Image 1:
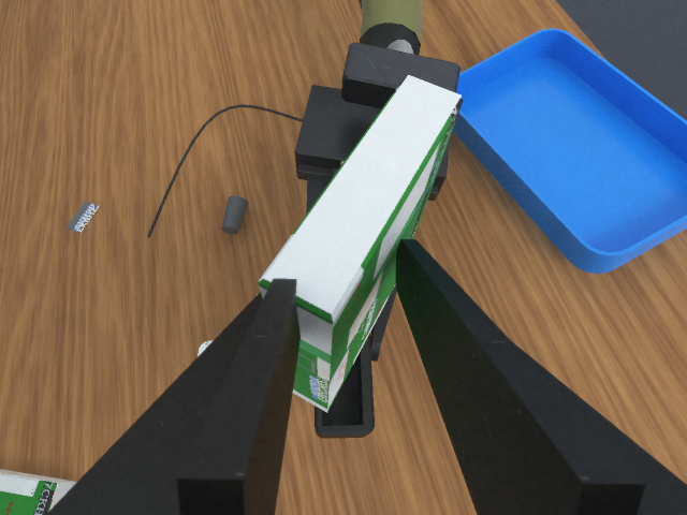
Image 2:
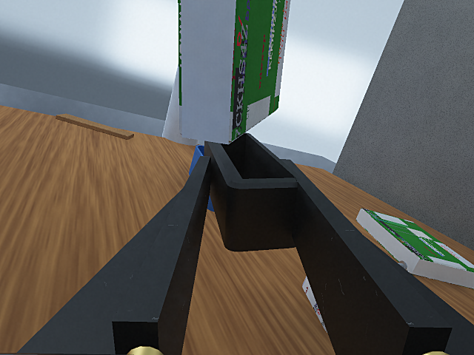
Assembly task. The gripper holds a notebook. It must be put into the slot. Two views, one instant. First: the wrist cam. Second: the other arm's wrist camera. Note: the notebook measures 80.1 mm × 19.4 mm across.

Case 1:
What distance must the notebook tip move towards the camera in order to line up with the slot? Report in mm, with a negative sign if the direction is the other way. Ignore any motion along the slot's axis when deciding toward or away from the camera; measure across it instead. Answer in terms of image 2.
-3.8
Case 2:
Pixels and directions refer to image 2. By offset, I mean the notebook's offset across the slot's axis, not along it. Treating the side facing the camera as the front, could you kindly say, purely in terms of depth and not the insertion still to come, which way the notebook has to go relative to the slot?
Toward the back
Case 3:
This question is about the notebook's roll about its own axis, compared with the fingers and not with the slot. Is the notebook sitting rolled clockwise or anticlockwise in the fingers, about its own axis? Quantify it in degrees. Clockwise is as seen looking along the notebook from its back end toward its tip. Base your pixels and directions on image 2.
clockwise, 28°
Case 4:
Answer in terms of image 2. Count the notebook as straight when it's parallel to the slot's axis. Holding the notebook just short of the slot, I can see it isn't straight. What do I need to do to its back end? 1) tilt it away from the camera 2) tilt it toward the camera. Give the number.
1
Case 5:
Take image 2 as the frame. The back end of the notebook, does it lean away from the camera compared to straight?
No
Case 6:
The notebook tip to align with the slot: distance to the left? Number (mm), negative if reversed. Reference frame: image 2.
-2.9
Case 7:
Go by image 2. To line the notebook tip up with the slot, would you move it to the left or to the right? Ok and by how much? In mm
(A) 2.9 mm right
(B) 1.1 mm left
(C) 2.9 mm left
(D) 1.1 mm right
A
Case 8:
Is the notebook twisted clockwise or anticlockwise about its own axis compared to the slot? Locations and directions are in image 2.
clockwise
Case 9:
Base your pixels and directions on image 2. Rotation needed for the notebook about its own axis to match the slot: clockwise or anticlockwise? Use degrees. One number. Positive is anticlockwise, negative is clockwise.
+30
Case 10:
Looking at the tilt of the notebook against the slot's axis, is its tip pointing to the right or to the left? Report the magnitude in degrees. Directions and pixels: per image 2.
left, 1°
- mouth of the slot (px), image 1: (341, 344)
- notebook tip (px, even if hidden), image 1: (349, 331)
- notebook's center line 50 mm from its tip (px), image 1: (356, 290)
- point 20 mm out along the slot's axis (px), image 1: (342, 334)
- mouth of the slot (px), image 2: (244, 150)
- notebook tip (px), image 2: (240, 120)
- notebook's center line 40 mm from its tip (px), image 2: (247, 24)
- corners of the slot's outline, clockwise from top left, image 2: (213, 133), (246, 133), (295, 177), (242, 178)
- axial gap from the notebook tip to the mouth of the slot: 14.8 mm
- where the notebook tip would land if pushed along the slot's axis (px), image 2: (238, 151)
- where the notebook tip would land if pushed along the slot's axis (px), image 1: (347, 338)
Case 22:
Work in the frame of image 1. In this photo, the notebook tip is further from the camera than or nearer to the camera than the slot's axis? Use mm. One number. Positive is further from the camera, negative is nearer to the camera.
+3.7
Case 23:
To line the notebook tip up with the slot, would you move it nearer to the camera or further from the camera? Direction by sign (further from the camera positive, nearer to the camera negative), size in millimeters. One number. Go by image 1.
-3.7
